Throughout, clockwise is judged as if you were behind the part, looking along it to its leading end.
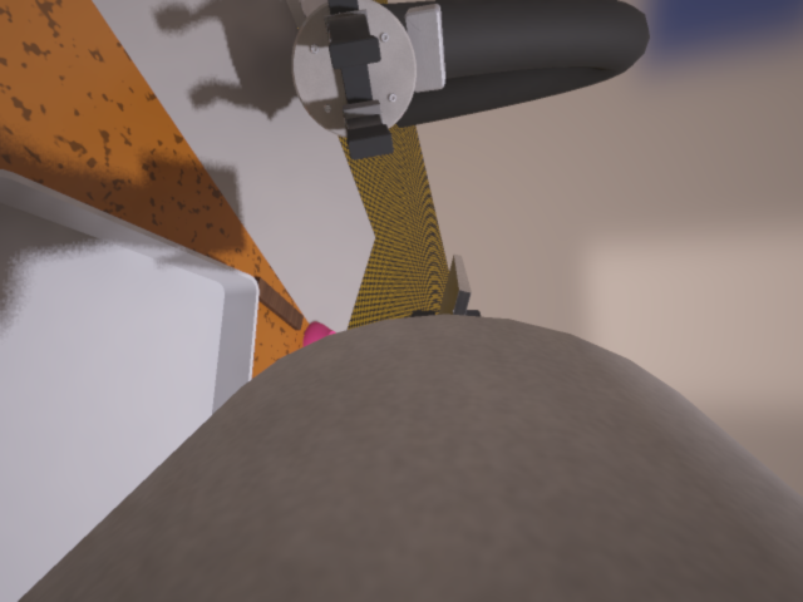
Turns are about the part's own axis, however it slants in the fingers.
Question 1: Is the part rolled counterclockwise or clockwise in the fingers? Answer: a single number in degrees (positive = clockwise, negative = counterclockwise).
14

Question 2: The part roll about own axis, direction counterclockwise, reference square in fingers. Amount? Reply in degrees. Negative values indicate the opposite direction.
-14
